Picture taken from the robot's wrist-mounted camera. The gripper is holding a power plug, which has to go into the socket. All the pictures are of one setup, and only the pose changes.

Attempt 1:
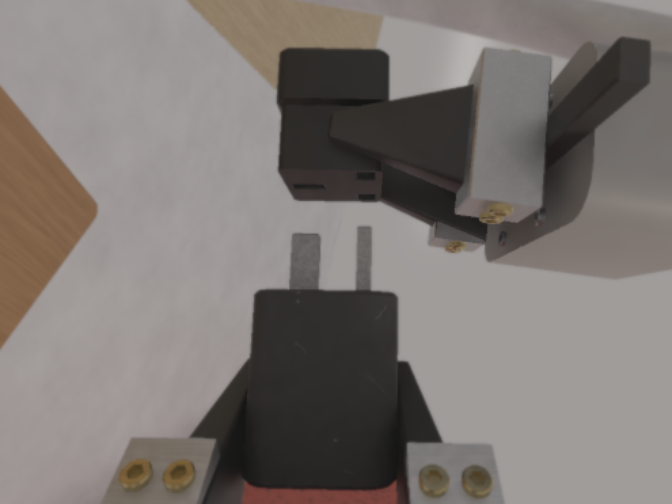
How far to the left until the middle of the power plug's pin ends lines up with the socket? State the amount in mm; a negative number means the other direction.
0.0
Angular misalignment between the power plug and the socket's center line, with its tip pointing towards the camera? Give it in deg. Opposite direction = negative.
0
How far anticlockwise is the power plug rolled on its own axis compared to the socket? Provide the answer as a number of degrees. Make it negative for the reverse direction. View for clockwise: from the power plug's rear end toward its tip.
0
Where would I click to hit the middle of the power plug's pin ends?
[332, 234]
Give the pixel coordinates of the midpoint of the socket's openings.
[334, 187]
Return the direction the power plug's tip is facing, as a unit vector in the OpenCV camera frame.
[0.02, -0.98, 0.21]

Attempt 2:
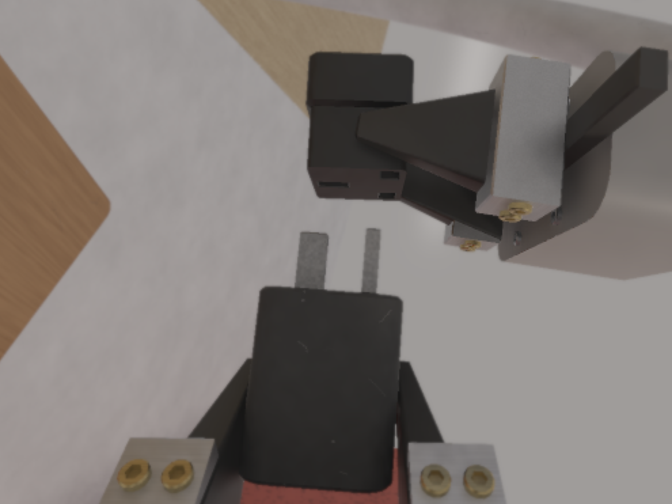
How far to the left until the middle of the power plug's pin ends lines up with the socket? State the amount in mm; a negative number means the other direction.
-4.4
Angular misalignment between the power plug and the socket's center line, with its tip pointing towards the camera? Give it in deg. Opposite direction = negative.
1
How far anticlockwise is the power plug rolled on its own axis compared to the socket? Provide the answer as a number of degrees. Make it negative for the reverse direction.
0
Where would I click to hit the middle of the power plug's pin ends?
[340, 235]
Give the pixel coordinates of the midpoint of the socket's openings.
[357, 185]
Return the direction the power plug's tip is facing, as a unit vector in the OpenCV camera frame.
[0.08, -0.98, 0.21]

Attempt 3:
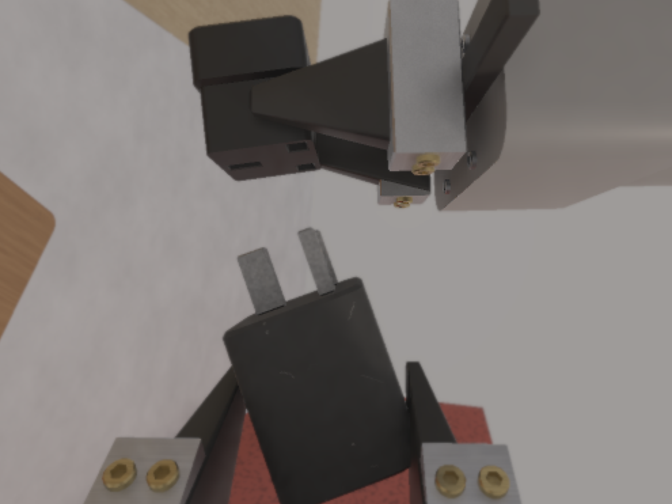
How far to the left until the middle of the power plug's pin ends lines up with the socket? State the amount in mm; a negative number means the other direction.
-0.7
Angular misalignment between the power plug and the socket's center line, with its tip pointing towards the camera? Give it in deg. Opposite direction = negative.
3
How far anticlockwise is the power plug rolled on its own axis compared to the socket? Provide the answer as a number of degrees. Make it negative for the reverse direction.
1
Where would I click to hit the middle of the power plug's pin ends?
[277, 242]
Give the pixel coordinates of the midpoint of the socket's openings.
[269, 162]
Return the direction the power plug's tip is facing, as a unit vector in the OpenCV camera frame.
[-0.34, -0.94, 0.03]

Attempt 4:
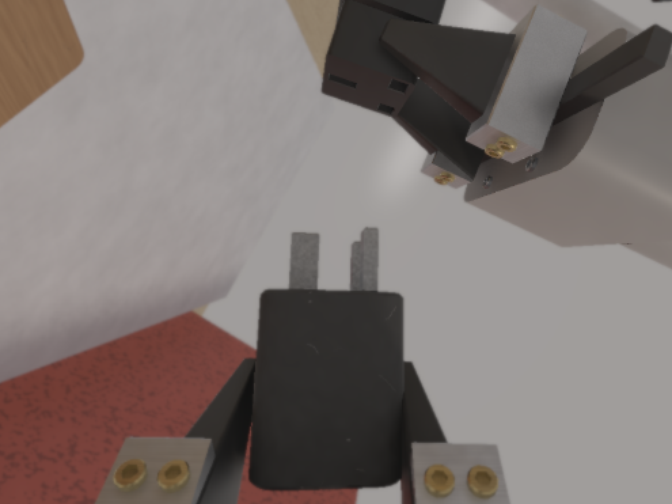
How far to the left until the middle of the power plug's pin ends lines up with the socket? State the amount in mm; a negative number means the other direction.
3.6
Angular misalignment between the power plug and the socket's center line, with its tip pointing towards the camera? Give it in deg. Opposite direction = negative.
-6
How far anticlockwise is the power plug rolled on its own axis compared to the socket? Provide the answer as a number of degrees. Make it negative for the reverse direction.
0
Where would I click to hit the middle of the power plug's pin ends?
[331, 234]
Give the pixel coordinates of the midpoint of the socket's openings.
[364, 89]
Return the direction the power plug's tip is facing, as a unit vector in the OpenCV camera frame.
[0.02, -0.98, 0.21]

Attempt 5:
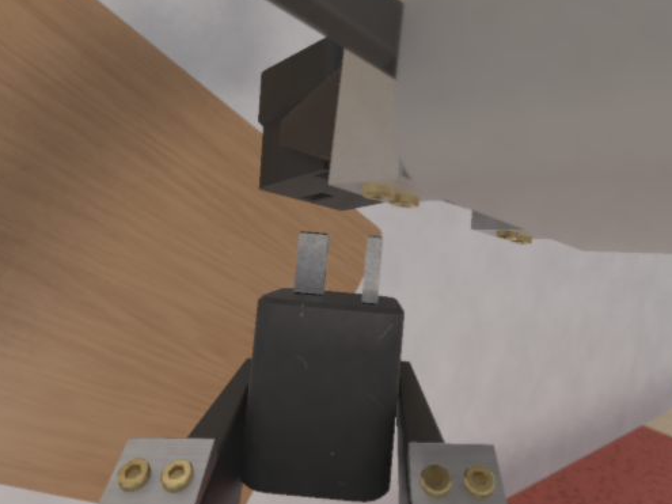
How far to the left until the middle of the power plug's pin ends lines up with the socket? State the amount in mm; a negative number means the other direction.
2.1
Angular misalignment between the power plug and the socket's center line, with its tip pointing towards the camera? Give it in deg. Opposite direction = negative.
8
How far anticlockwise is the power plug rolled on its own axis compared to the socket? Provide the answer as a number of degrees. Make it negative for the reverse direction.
-42
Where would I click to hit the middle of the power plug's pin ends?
[341, 234]
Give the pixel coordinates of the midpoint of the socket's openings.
[335, 193]
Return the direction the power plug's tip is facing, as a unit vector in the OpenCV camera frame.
[0.09, -0.99, 0.07]

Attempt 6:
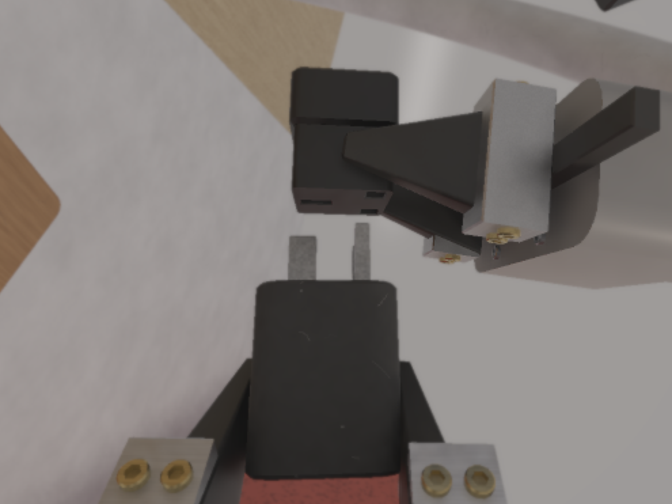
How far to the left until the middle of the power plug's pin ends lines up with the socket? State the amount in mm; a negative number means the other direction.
-3.5
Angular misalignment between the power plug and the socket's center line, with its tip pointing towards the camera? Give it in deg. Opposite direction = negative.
-8
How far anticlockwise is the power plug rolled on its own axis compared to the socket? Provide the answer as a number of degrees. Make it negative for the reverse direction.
1
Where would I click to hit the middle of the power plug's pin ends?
[328, 237]
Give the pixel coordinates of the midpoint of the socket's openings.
[340, 203]
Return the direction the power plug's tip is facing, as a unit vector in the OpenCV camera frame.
[-0.02, -0.94, 0.33]

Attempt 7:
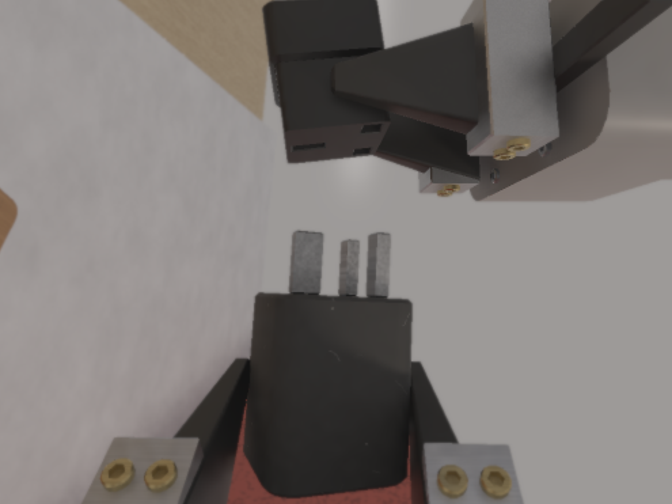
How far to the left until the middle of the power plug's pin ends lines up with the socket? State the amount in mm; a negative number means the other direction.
-3.8
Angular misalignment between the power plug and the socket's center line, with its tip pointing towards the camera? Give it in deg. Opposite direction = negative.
-1
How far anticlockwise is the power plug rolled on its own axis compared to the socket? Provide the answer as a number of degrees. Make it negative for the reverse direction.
-16
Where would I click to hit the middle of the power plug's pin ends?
[333, 234]
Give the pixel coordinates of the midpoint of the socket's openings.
[334, 144]
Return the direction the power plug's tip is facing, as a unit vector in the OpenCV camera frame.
[0.04, -0.99, 0.15]

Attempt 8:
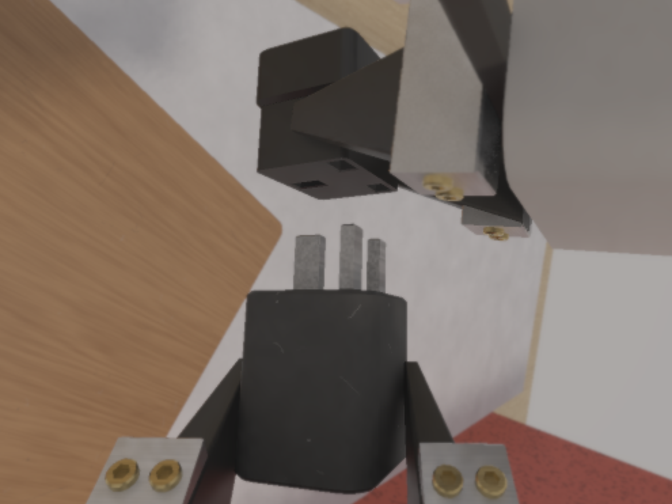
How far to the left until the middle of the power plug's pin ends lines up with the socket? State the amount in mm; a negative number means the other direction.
1.4
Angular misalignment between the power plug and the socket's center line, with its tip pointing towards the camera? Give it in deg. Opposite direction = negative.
0
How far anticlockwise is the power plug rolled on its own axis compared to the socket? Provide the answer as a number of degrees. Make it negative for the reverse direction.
-8
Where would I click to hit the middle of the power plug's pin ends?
[334, 234]
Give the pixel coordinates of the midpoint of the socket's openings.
[331, 182]
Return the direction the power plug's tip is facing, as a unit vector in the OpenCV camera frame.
[0.02, -0.98, 0.21]
